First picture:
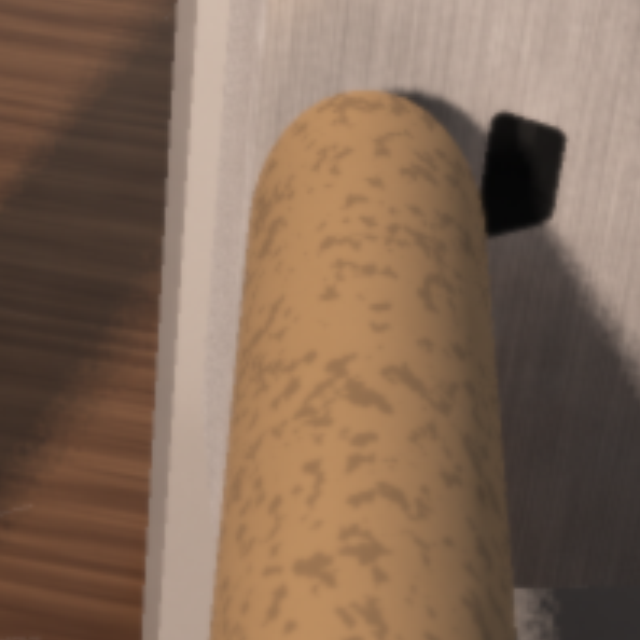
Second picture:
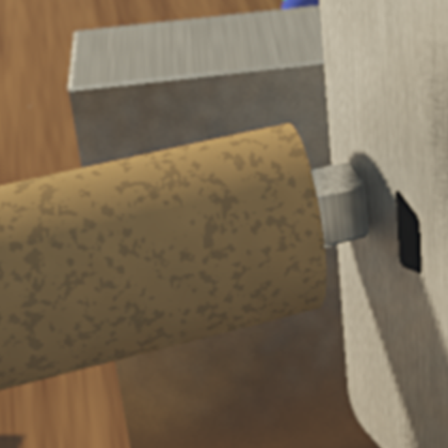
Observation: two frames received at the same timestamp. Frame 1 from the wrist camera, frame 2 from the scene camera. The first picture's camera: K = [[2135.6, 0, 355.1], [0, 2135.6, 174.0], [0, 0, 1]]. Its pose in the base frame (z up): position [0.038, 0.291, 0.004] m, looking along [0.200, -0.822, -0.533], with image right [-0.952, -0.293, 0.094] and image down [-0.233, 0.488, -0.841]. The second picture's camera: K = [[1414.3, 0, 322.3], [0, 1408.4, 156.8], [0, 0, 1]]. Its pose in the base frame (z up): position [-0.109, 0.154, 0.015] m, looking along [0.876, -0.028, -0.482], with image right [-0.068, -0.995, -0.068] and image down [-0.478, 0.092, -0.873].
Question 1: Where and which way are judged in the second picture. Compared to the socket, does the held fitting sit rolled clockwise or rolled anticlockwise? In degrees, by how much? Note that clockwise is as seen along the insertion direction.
6.7° anticlockwise
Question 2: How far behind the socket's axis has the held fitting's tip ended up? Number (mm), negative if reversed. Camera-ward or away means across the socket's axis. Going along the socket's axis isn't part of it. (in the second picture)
11.4
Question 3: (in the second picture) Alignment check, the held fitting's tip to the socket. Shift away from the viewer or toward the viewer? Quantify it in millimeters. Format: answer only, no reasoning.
11.4 mm toward
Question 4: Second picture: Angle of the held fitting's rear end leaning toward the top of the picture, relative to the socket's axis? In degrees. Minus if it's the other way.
4.9
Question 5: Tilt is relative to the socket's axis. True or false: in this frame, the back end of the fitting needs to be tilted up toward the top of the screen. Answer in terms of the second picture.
False
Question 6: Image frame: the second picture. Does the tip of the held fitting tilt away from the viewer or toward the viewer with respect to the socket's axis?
toward
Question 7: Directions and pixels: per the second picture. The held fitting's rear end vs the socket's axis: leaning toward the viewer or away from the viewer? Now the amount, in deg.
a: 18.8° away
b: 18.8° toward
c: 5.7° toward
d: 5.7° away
d
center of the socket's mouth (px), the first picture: x=521, y=177
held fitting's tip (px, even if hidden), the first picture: x=367, y=187
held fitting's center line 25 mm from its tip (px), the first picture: x=366, y=364
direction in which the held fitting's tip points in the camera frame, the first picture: [0.01, -0.52, 0.85]
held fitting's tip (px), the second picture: x=360, y=203
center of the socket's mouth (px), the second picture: x=409, y=236
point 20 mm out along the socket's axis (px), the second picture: x=283, y=280
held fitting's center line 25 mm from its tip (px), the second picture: x=199, y=241
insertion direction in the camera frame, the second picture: [0.88, -0.28, 0.38]
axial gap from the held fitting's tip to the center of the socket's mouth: 0.6 mm
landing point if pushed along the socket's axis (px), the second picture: x=363, y=202
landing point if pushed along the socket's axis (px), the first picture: x=366, y=183
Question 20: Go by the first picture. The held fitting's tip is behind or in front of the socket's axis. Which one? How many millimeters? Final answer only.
3.6 mm in front
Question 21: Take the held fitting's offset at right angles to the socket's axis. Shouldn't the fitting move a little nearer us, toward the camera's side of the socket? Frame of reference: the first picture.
No
